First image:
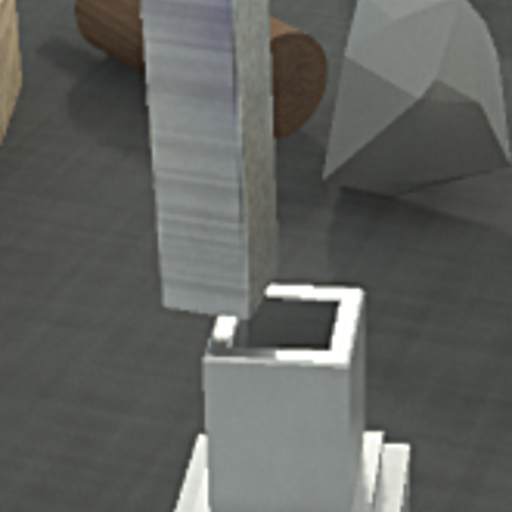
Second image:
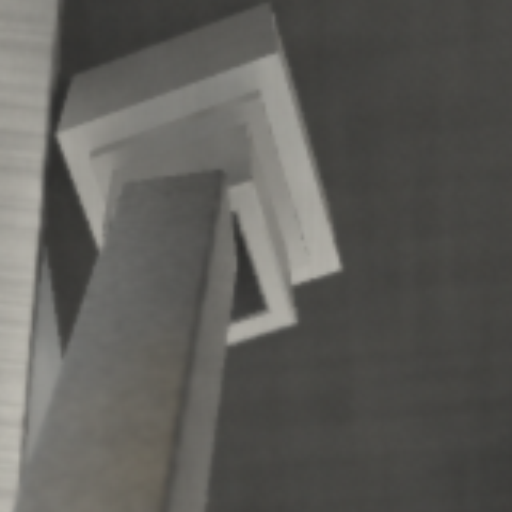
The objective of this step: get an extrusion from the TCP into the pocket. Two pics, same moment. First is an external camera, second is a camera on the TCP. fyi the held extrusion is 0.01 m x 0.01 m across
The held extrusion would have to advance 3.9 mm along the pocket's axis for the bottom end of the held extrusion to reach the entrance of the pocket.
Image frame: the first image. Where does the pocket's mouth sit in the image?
(286, 321)

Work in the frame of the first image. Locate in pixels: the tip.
(221, 287)

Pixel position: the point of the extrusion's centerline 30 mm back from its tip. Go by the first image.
(208, 41)

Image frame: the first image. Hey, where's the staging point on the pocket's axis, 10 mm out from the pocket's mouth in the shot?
(284, 241)

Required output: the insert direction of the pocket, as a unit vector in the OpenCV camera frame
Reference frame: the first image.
[-0.03, 0.91, 0.41]

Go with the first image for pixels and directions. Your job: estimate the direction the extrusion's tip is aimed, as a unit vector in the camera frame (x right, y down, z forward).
[-0.03, 0.88, 0.47]

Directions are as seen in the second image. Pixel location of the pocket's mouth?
(200, 279)

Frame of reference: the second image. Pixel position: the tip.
(179, 227)

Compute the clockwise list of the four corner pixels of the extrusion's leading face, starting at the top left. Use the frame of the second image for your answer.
(120, 182), (225, 168), (237, 271), (135, 283)

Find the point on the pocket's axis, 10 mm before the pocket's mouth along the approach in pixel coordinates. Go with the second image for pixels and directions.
(200, 317)

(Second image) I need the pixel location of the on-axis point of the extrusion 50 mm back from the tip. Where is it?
(122, 476)

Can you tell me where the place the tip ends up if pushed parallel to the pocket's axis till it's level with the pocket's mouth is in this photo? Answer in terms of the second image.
(180, 214)

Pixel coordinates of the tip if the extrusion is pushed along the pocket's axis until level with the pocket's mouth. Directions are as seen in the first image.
(222, 318)

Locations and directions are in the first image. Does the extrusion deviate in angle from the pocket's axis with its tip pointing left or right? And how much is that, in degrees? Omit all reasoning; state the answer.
Right, 1°

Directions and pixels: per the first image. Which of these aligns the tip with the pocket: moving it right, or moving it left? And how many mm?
Right, 6.8 mm

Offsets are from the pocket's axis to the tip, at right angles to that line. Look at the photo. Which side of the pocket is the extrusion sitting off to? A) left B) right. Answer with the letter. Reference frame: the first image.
A

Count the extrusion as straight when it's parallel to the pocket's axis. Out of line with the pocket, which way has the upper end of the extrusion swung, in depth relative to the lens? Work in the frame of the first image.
Toward the lens

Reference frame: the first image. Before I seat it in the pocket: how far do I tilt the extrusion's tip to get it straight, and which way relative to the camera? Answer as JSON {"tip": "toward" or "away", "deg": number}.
{"tip": "toward", "deg": 4}

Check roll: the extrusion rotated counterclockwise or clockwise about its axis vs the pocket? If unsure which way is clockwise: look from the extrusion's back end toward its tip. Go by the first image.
Clockwise

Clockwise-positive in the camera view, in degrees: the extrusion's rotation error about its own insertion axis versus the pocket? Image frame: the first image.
11°

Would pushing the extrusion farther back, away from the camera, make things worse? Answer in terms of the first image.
Yes

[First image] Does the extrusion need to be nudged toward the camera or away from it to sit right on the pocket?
Toward it
